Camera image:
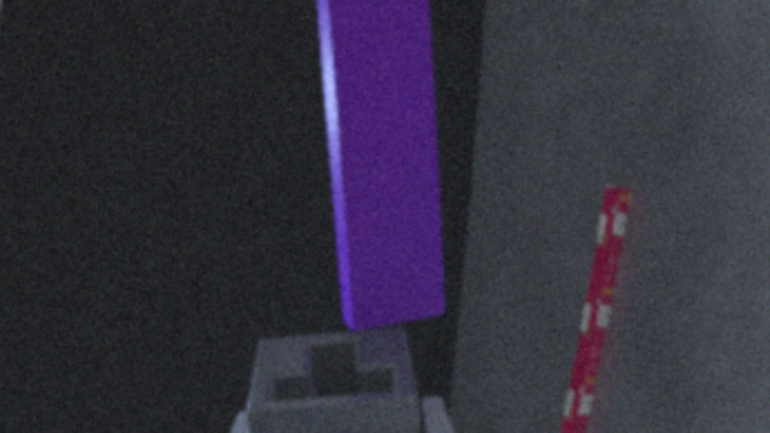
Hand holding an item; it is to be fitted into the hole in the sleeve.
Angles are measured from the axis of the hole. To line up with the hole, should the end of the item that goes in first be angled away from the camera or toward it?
away
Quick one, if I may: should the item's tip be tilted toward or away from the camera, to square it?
Away
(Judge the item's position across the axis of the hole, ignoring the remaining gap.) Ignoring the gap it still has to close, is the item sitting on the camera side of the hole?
No
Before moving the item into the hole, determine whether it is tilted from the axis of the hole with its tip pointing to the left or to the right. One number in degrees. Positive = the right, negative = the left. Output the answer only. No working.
-1
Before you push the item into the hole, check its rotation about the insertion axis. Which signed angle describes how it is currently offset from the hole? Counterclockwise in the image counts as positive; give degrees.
+17°
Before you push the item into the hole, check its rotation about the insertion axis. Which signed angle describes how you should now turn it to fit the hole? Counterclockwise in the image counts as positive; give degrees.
-17°
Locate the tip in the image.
(383, 306)
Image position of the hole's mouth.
(331, 365)
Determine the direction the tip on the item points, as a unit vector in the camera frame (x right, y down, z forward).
[0.07, 0.94, 0.33]
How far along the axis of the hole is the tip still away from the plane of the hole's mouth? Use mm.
1.1 mm
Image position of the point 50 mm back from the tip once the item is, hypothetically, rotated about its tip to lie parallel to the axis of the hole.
(368, 124)
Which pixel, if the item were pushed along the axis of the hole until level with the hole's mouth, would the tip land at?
(383, 310)
